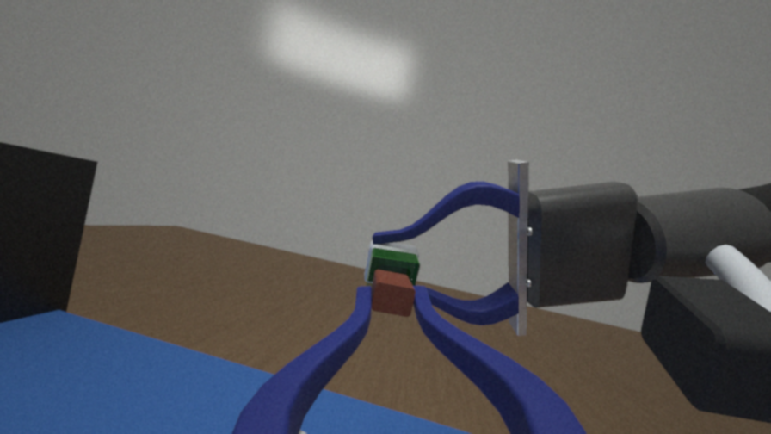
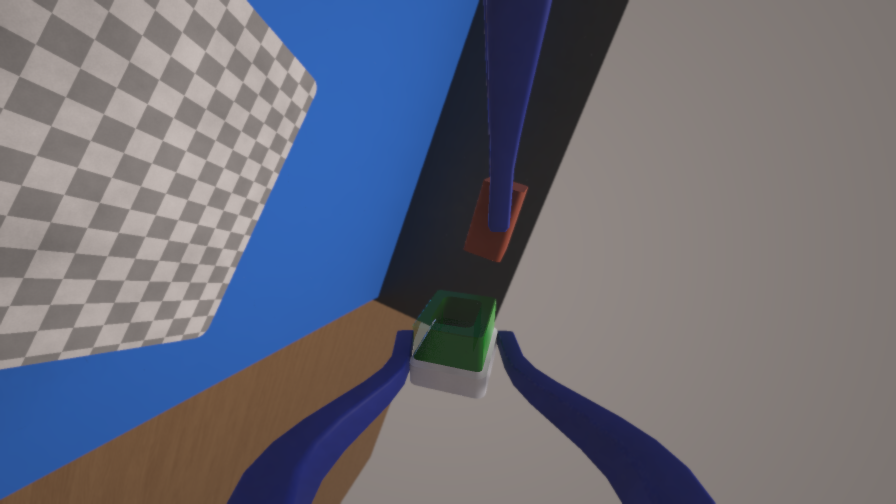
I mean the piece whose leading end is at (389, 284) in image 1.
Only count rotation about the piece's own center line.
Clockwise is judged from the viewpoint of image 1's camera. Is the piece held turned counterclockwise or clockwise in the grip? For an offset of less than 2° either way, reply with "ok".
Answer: Clockwise
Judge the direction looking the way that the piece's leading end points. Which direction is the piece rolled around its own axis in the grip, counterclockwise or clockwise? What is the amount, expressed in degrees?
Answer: 11.7° clockwise
